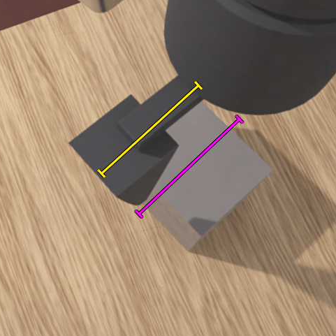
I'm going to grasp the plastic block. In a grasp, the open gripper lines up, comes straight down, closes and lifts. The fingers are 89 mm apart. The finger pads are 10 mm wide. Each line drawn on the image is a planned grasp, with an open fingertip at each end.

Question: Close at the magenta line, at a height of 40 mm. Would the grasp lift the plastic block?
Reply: Yes
